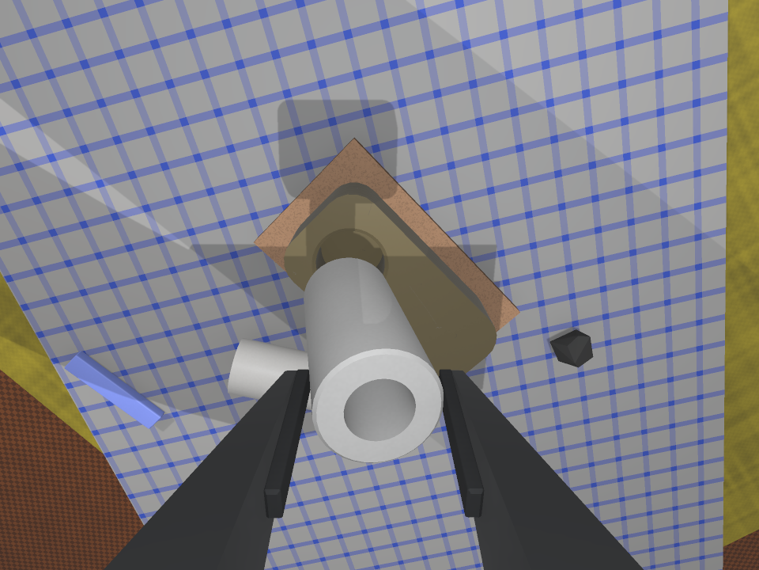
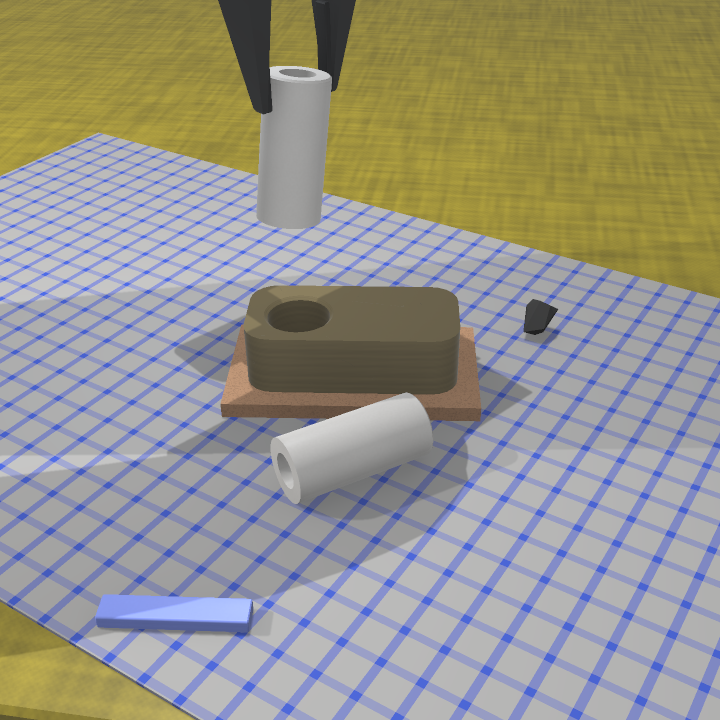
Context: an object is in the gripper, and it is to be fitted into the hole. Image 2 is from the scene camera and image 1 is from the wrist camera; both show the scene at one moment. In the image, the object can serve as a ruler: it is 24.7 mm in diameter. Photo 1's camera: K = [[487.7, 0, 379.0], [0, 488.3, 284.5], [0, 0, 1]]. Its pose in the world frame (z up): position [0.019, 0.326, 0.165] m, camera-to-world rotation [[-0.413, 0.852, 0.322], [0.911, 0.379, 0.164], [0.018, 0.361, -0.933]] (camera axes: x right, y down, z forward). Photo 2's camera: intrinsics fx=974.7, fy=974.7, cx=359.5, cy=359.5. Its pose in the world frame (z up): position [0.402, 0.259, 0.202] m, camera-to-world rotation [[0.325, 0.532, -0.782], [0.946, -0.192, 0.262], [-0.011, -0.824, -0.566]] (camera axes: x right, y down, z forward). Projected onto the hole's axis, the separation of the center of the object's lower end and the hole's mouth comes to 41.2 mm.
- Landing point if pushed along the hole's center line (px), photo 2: (293, 309)
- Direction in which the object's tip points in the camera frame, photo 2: [-0.10, 0.88, 0.47]
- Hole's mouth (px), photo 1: (350, 265)

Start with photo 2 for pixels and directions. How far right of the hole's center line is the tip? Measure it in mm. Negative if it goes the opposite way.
-2

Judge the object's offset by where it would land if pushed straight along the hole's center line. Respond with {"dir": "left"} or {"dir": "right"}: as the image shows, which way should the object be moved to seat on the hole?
{"dir": "right"}
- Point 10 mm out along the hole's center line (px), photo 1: (349, 274)
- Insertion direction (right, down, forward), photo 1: [-0.02, -0.36, 0.93]
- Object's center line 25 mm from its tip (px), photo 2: (292, 153)

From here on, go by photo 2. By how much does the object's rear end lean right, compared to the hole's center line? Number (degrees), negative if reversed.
7

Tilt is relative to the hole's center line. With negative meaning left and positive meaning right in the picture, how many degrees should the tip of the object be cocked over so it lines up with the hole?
7°

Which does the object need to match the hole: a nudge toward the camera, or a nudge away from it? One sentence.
It needs a nudge toward the camera.

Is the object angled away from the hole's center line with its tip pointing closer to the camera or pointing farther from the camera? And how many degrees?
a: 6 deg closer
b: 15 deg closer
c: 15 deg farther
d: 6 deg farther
a
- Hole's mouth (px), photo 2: (298, 313)
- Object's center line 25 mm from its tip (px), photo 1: (358, 338)
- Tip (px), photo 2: (288, 217)
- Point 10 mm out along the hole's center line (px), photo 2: (297, 292)
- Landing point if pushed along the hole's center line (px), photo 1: (352, 255)
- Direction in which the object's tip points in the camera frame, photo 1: [-0.17, -0.35, 0.92]
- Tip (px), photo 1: (347, 299)
